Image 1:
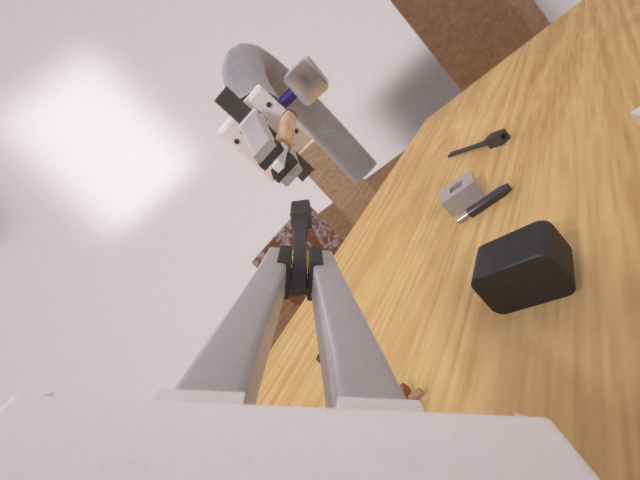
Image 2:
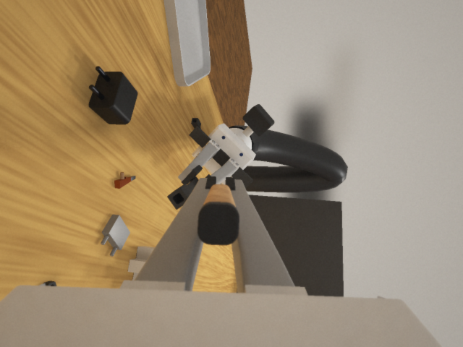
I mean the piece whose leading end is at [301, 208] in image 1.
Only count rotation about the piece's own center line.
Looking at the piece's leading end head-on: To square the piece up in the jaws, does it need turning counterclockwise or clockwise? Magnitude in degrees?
counterclockwise, 12.1°
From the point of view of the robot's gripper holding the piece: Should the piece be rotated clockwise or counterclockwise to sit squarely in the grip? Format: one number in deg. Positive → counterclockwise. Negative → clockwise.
-12.1
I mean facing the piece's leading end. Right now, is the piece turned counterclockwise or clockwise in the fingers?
clockwise
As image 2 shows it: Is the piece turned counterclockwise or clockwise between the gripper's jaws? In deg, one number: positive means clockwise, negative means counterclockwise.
12.1
